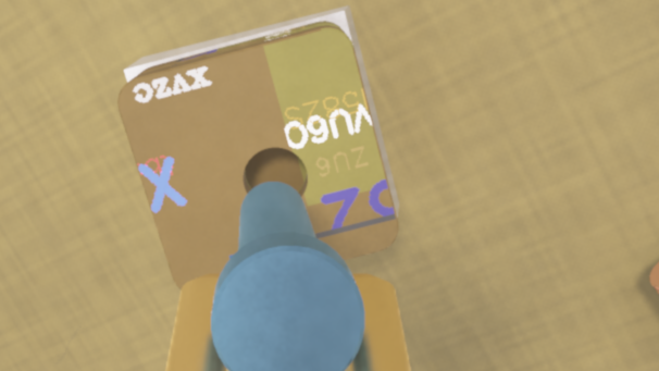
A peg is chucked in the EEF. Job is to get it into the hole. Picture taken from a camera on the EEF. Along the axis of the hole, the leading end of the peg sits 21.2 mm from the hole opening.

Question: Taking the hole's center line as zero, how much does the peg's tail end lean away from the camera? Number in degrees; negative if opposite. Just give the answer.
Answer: -7
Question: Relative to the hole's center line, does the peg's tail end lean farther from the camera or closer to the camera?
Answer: closer
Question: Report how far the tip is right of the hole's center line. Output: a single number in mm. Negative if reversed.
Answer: -0.1
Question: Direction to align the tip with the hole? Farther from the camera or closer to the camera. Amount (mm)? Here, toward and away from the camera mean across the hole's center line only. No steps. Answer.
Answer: 0.4 mm farther
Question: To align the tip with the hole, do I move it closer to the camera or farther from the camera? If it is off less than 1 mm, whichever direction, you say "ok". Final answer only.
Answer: ok
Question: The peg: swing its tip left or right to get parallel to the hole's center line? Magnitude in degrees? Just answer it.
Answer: 3 degrees right
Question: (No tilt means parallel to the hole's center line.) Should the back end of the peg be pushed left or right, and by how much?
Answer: Left, 3°
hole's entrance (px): [275, 178]
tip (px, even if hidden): [272, 212]
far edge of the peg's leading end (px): [271, 240]
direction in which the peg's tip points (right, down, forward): [-0.06, -0.06, 1.00]
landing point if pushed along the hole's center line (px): [275, 176]
